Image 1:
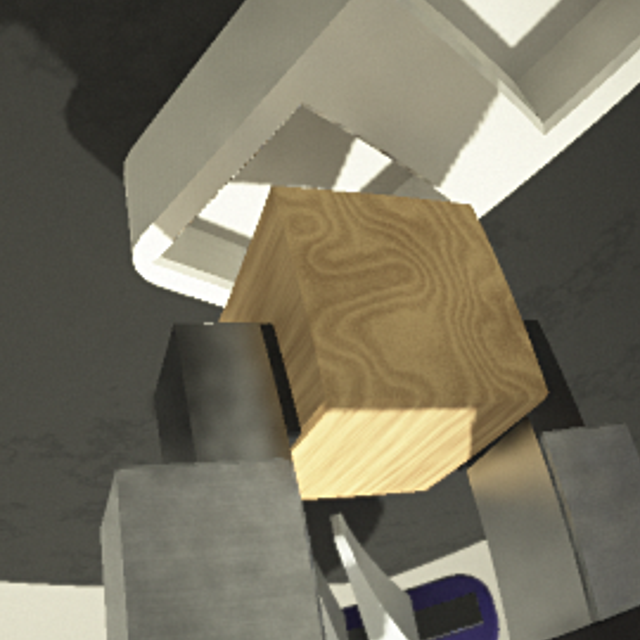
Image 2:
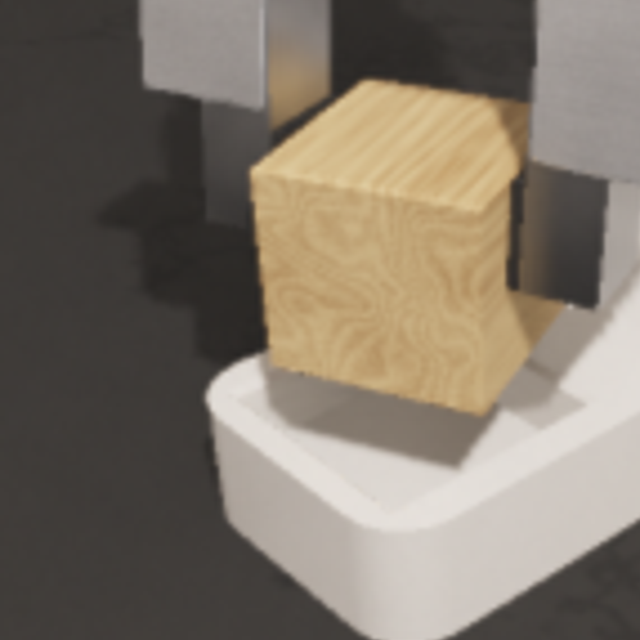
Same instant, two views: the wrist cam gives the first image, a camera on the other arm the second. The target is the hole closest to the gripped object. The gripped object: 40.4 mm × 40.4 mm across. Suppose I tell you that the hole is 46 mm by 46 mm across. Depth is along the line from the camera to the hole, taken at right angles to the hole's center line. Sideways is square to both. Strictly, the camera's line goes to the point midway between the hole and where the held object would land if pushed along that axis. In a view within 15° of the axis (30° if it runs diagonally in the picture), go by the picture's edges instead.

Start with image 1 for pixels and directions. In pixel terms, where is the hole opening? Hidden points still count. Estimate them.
[311, 231]
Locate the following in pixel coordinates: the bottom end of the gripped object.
[338, 264]
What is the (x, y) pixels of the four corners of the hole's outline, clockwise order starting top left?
[303, 110], [454, 205], [312, 316], [159, 261]
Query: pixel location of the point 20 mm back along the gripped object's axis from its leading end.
[364, 354]
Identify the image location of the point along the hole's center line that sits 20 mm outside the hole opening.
[335, 313]
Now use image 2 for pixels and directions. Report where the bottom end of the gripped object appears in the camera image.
[425, 334]
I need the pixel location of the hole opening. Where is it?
[410, 395]
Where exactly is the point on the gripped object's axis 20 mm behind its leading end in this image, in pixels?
[421, 237]
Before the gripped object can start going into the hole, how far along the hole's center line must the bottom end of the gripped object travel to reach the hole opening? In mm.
11.2 mm
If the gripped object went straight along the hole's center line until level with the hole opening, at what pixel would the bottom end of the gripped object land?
[427, 386]
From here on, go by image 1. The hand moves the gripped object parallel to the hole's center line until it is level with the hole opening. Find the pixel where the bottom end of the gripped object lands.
[324, 220]
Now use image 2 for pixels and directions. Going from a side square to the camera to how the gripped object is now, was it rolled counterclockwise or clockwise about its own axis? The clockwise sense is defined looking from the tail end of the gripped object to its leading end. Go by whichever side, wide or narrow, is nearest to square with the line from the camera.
clockwise
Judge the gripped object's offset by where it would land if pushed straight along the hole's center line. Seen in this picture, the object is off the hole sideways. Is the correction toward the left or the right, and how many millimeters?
Toward the left, 3.2 mm
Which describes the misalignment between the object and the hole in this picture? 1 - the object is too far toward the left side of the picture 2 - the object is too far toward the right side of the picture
2
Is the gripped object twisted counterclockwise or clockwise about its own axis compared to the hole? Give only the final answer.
counterclockwise
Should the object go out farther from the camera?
No
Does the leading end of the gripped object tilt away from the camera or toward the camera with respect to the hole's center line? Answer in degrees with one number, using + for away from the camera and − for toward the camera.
0
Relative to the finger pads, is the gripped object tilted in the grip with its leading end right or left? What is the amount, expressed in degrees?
right, 2°
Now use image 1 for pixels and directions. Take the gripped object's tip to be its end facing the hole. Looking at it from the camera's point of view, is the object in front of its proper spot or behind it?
front
